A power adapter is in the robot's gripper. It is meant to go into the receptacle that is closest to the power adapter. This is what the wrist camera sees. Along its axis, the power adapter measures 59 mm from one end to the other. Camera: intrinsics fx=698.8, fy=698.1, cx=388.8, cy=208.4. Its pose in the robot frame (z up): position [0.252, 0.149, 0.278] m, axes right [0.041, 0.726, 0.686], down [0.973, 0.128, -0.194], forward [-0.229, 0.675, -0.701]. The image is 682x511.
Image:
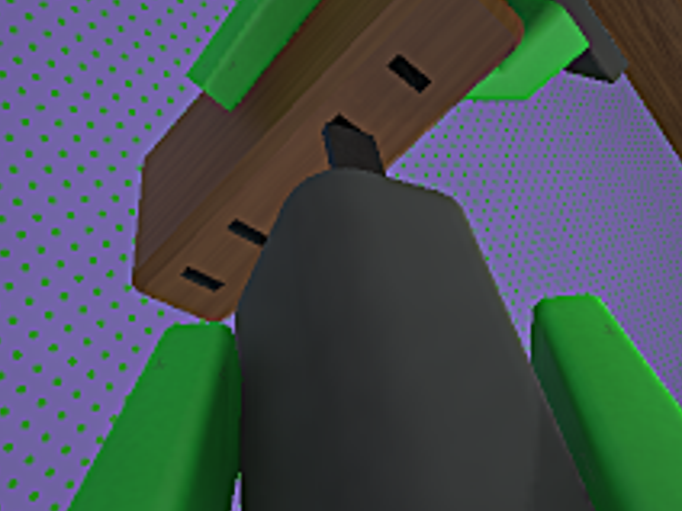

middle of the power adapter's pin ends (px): (328,172)
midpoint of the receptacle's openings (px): (379,103)
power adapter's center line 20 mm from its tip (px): (351,282)
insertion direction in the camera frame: [-0.21, -0.63, 0.75]
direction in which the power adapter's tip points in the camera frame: [-0.19, -0.62, 0.76]
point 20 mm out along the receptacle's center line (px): (410,185)
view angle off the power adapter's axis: 36 degrees
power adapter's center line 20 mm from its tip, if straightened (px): (354,284)
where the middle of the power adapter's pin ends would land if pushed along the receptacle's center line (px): (311,103)
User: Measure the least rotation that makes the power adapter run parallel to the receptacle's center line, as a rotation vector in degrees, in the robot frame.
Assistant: [-1, 0, 1]
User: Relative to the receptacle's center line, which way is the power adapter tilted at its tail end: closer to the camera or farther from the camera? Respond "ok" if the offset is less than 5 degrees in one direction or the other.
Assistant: ok
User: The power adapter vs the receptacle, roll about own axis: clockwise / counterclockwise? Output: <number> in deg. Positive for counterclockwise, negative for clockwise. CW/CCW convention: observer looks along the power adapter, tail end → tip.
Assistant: 20
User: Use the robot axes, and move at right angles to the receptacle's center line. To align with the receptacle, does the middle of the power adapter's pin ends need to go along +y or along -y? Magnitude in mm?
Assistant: 8.9 mm +y
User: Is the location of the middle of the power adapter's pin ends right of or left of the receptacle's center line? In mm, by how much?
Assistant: 9.6 mm left
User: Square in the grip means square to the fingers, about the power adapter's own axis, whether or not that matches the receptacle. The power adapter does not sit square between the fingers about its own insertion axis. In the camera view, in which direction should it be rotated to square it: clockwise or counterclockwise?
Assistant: Counterclockwise
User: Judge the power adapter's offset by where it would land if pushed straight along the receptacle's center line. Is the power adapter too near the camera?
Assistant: Yes
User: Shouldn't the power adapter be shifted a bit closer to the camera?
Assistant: No
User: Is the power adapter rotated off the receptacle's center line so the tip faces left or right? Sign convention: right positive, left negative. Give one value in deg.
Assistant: 1
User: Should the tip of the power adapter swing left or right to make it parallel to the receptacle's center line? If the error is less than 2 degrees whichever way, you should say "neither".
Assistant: neither
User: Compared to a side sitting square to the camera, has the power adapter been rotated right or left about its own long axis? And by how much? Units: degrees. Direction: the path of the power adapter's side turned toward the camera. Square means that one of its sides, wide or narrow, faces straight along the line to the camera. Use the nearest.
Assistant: 32 degrees right
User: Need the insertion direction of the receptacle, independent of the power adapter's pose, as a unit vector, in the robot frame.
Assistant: [-0.79, 0.27, -0.54]
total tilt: 2 degrees
